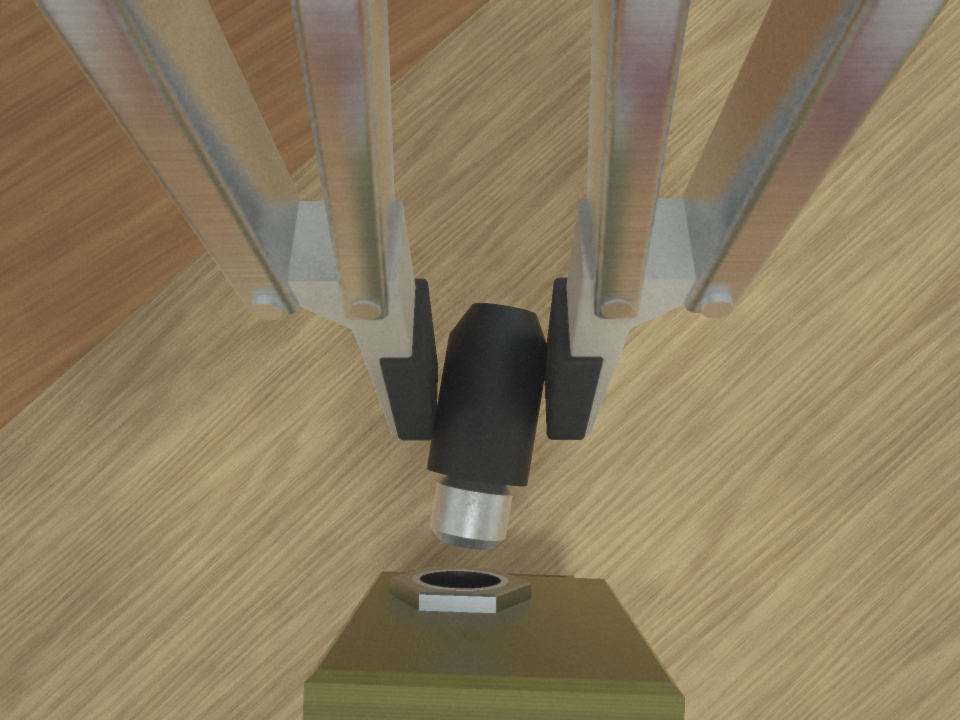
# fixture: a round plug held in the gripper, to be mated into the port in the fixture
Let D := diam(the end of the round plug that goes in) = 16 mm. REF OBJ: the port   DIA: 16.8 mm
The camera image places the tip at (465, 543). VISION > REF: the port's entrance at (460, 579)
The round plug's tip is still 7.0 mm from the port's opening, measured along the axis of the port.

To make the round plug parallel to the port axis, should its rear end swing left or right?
Left

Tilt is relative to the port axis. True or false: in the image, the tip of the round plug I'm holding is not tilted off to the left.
False

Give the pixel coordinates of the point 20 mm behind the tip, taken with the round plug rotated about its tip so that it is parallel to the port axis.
(468, 447)

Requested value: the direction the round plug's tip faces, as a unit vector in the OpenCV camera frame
[-0.16, 0.99, -0.05]

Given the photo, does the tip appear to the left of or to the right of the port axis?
Right

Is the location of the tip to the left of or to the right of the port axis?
Right

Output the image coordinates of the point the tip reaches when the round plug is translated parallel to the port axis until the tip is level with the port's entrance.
(464, 577)

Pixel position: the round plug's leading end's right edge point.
(492, 547)

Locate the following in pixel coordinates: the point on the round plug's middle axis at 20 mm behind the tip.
(481, 448)

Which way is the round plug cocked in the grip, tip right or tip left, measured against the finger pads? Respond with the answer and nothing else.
Left

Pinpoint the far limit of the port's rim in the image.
(460, 571)

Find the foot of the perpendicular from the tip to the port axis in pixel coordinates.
(461, 545)

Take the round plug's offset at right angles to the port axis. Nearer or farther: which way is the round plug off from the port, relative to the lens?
Farther

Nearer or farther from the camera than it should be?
farther
